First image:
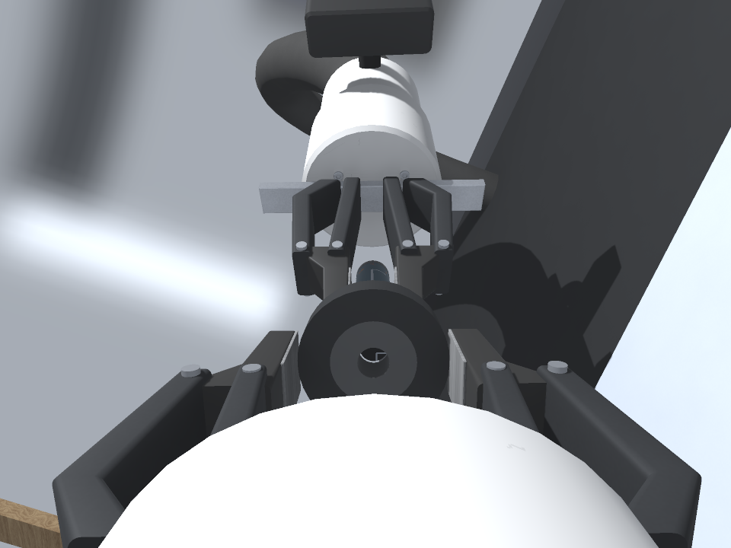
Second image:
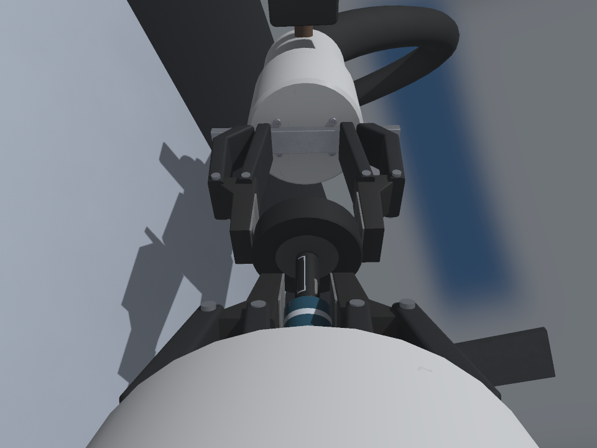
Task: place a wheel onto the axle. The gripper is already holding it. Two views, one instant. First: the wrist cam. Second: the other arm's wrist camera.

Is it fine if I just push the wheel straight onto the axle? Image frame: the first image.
Yes. It's lined up and straight, so guide it straight on.
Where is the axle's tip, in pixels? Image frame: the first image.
[373, 347]
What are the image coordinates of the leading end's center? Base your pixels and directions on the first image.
[373, 348]
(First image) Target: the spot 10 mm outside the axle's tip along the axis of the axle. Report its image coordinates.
[373, 358]
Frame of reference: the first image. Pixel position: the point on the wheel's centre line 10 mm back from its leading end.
[373, 359]
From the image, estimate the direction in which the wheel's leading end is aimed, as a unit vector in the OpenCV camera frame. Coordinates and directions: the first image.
[0.01, -0.22, 0.97]
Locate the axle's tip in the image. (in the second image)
[306, 260]
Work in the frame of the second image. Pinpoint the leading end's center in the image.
[307, 259]
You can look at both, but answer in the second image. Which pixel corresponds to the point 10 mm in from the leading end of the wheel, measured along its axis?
[306, 243]
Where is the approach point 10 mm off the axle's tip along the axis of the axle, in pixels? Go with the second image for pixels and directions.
[306, 244]
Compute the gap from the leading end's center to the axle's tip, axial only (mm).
1.0
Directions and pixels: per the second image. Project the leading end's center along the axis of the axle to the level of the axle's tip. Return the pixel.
[307, 260]
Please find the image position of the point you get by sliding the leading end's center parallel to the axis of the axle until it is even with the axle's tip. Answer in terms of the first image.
[373, 347]
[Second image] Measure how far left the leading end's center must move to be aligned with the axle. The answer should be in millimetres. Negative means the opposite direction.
0.1
